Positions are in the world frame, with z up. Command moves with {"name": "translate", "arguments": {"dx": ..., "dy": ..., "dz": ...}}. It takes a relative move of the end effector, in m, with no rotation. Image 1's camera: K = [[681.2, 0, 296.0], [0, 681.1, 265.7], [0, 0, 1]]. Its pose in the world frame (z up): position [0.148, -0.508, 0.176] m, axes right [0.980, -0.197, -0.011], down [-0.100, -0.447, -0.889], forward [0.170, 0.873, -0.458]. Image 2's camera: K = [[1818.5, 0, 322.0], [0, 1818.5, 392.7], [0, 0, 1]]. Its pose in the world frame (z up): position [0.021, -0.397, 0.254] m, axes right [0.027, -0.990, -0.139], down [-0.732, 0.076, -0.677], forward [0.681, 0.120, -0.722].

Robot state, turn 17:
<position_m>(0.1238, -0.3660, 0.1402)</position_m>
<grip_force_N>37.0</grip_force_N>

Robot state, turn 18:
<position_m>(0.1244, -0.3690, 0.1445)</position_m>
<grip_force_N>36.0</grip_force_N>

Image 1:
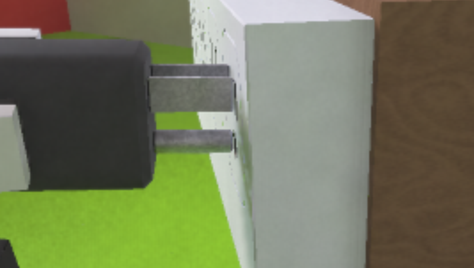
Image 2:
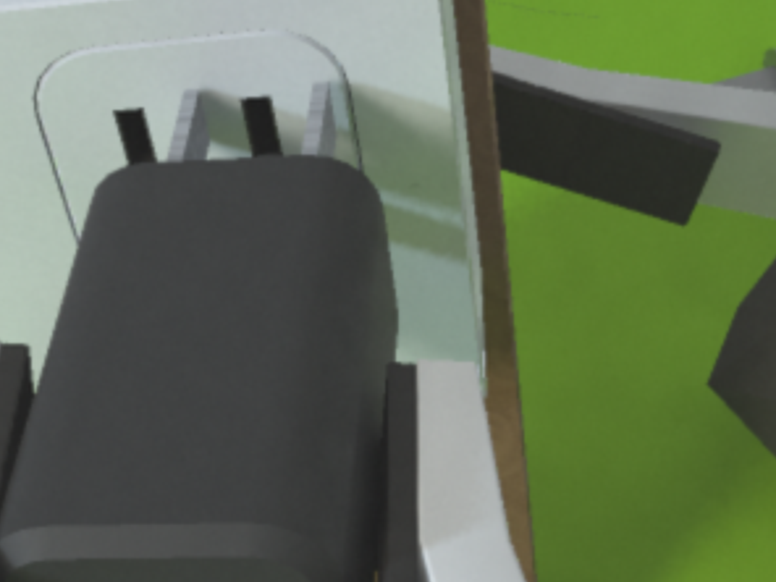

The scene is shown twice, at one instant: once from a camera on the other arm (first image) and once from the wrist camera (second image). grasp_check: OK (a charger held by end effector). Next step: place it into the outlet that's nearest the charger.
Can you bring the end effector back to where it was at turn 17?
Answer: {"name": "translate", "arguments": {"dx": -0.0006, "dy": 0.0030, "dz": -0.0043}}
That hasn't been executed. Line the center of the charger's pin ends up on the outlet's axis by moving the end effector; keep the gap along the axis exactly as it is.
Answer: {"name": "translate", "arguments": {"dx": 0.0000, "dy": 0.0067, "dz": -0.0028}}
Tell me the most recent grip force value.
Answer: 36.0 N
